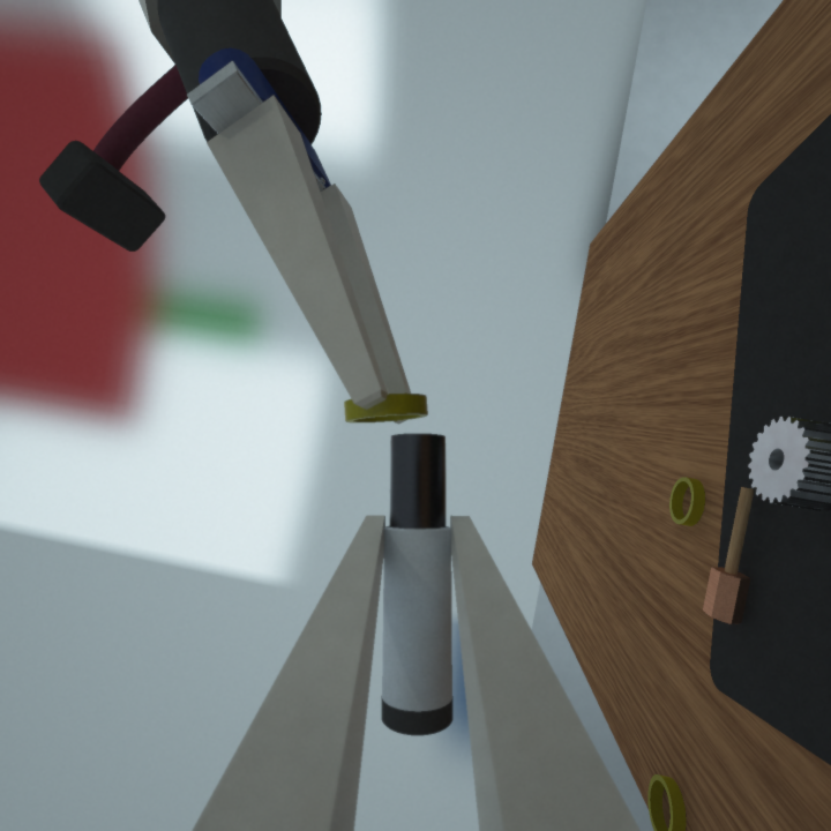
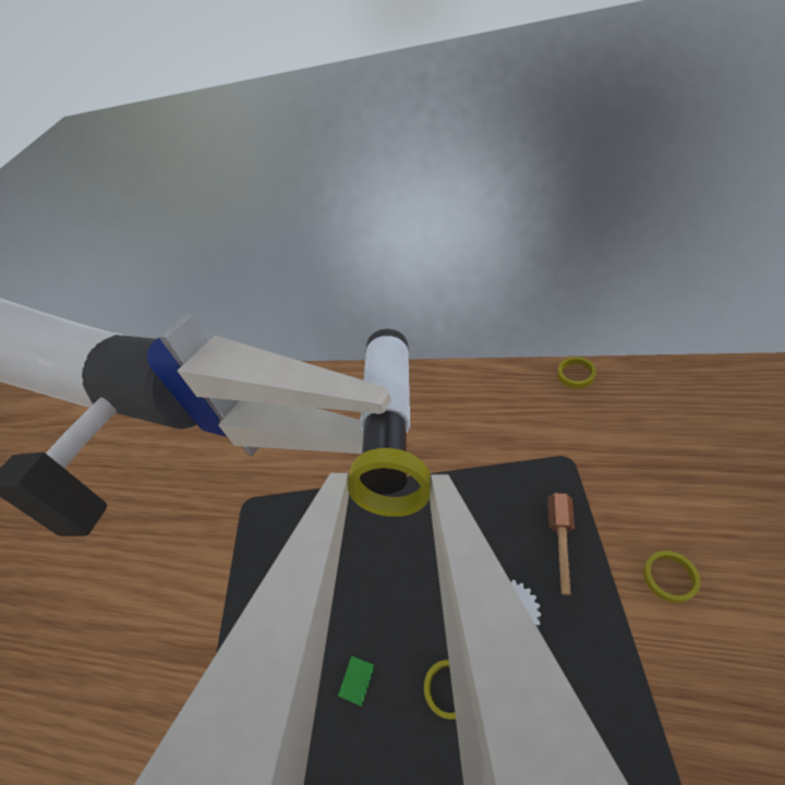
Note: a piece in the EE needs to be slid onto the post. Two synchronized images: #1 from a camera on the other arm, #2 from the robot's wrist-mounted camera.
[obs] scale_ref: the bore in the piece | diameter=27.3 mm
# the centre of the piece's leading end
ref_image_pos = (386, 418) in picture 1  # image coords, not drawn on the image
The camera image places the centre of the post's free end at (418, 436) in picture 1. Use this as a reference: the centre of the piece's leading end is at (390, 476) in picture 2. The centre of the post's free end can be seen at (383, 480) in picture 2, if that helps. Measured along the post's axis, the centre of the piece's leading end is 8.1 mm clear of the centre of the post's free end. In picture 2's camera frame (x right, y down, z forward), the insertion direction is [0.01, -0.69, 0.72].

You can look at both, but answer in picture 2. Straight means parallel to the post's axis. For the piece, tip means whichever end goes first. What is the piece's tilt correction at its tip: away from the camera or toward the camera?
The tip needs 3° toward the camera.
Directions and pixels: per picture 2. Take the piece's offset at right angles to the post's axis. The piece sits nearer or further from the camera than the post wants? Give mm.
Nearer, 13.9 mm.
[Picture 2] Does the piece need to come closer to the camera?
No.
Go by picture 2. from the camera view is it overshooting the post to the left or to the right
to the right
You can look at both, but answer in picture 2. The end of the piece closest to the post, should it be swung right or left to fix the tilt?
It should be swung left.
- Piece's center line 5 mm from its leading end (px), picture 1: (386, 406)
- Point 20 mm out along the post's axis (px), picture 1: (418, 386)
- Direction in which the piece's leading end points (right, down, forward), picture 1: [0.08, 0.99, -0.06]
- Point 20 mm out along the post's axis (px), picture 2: (382, 519)
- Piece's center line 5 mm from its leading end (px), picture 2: (389, 485)
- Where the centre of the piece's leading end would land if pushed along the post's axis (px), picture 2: (390, 460)
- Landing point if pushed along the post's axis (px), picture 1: (386, 438)
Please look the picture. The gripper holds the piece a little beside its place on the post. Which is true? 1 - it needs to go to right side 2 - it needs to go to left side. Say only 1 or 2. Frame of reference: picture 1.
1
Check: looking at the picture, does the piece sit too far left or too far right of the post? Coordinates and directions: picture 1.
Too far left
